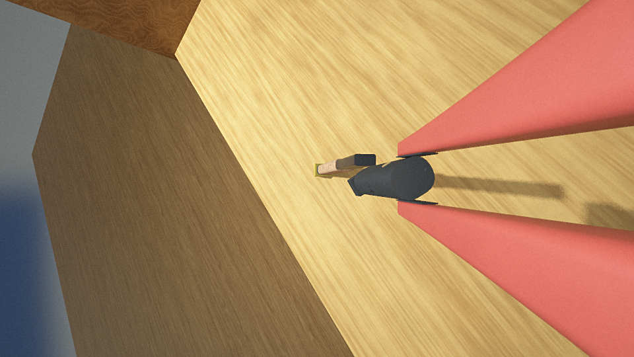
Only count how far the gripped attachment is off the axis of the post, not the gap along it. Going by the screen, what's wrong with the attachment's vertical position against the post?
It's low

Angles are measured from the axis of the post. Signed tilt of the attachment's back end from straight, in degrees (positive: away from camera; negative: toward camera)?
-3°

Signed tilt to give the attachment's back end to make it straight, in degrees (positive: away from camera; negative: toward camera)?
+3°

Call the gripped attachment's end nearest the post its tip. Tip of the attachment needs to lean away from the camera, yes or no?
No

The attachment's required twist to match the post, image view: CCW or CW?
CW

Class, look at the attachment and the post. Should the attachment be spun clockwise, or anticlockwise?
clockwise

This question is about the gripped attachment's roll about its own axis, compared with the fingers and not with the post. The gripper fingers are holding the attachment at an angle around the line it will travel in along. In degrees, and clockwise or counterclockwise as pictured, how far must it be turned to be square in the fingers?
31 degrees, clockwise

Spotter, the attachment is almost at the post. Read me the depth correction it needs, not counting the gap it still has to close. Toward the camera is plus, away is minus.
-5.8 mm

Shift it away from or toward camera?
Away
